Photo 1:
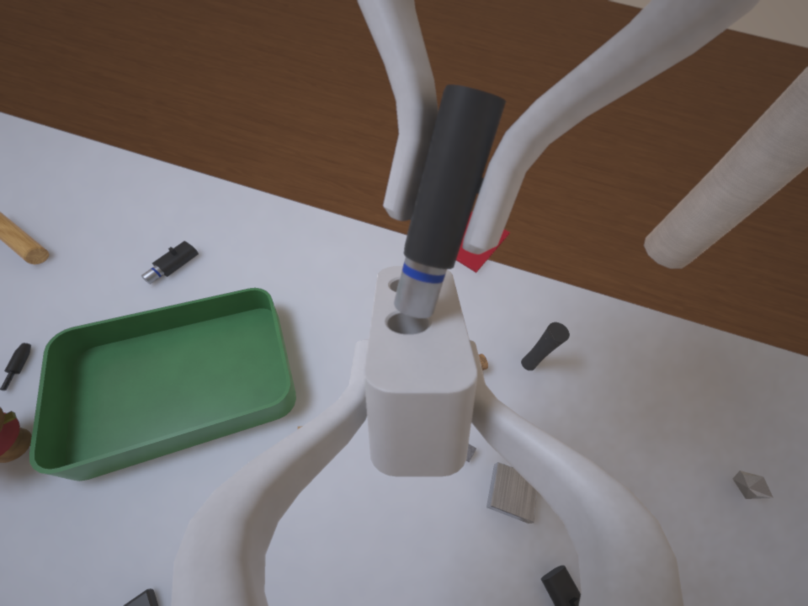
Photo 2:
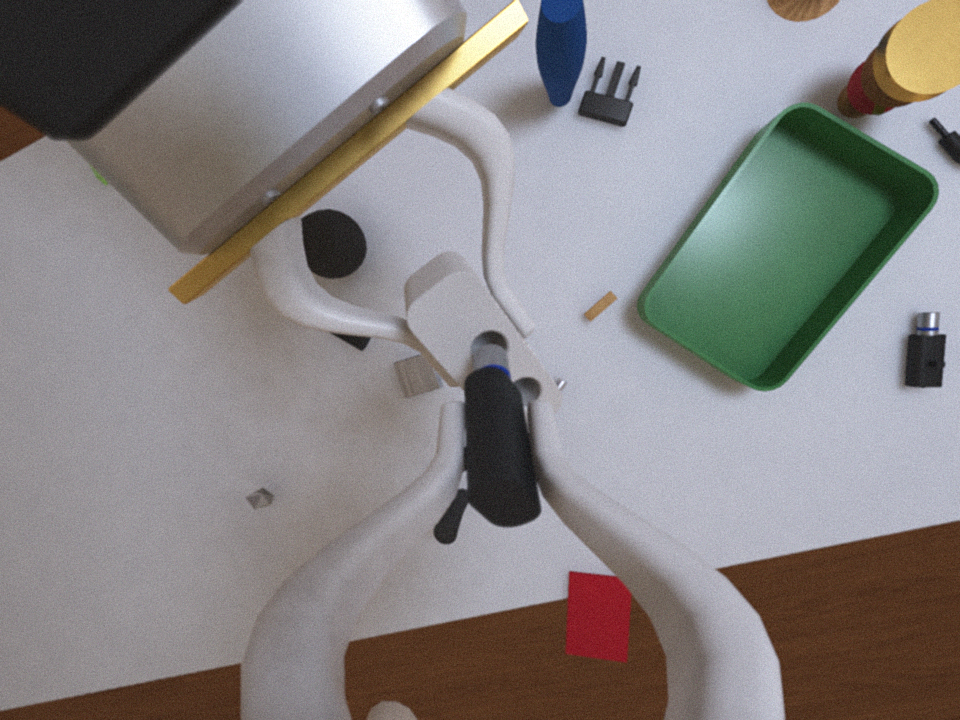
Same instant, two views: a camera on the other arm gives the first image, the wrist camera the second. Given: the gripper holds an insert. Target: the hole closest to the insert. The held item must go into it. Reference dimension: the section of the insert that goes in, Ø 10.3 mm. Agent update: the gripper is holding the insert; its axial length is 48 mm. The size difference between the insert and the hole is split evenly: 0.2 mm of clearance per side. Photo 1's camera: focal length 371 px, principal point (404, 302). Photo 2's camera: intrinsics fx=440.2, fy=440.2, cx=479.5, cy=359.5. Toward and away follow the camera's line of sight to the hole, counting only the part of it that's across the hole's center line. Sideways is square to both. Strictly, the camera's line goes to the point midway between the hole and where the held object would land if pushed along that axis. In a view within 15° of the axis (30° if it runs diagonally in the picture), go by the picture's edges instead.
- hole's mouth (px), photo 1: (408, 321)
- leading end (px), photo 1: (413, 308)
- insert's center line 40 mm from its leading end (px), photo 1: (461, 139)
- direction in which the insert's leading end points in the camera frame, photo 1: [-0.24, 0.89, 0.39]
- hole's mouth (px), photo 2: (489, 348)
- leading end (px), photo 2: (489, 357)
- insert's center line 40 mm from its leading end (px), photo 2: (501, 472)
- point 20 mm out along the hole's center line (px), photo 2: (505, 380)
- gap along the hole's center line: 0.3 cm
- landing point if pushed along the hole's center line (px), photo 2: (487, 352)
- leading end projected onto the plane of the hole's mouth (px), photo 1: (413, 319)
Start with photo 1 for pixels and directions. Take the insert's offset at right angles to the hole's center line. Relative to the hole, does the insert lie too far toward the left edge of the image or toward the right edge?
It lies too far toward the right edge.
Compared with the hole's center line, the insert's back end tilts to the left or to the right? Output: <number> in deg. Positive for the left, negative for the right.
-13.7
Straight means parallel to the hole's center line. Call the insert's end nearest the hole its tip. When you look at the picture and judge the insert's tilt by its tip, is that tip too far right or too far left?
The tip is too far left.
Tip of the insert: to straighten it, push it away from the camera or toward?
Away
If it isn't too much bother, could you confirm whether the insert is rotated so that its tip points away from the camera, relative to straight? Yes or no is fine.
No
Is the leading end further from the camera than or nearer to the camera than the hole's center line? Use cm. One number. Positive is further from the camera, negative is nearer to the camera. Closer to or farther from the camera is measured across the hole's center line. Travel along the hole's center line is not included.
0.1
